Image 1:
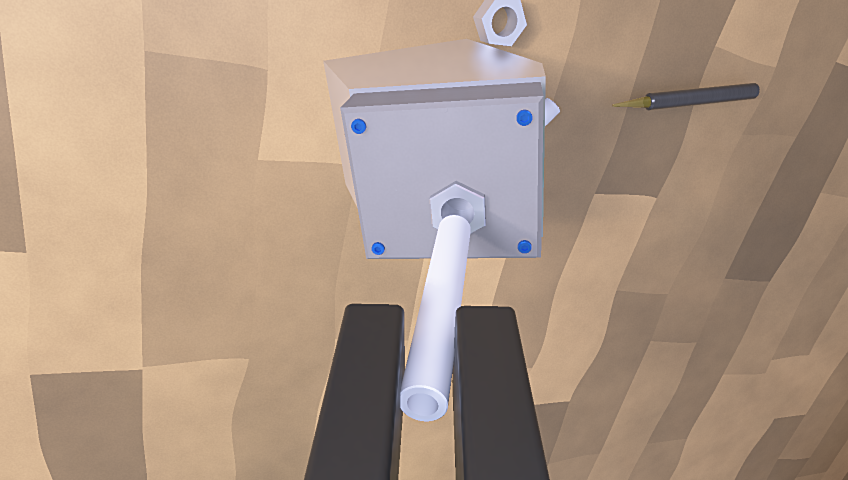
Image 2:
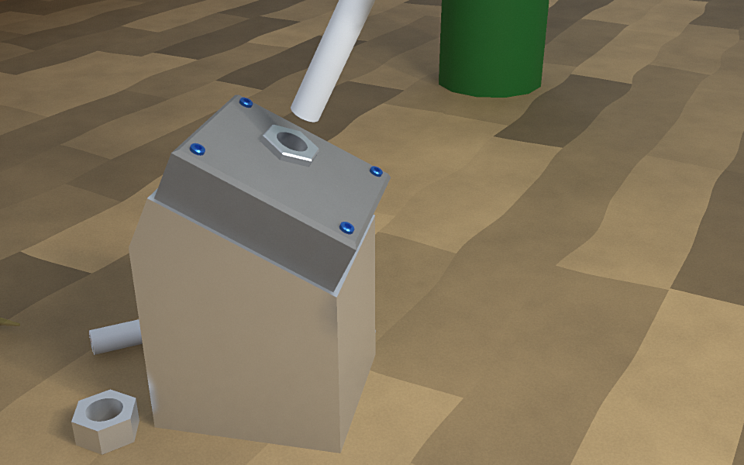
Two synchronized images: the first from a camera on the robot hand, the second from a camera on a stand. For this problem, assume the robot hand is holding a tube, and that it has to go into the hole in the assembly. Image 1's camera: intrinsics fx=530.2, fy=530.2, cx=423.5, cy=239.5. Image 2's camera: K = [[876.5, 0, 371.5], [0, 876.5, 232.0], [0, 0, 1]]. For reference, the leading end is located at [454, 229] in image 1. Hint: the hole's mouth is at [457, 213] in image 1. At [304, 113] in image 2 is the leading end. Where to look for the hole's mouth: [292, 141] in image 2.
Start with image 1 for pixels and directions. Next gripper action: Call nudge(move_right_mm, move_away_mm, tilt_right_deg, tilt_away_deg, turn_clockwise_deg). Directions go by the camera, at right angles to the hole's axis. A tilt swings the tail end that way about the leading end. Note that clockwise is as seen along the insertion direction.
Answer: nudge(0.0, 0.2, 0, 0, 0)

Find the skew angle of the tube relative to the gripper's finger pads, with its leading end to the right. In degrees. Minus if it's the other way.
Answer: 6.8
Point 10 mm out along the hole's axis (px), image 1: [454, 228]
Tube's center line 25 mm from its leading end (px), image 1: [446, 275]
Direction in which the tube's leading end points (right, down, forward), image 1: [0.14, -0.50, 0.85]
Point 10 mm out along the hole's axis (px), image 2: [303, 116]
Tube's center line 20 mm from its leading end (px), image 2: [330, 58]
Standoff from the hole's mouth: 11.1 mm
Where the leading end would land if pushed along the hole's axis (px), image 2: [291, 141]
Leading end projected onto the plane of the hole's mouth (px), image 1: [457, 212]
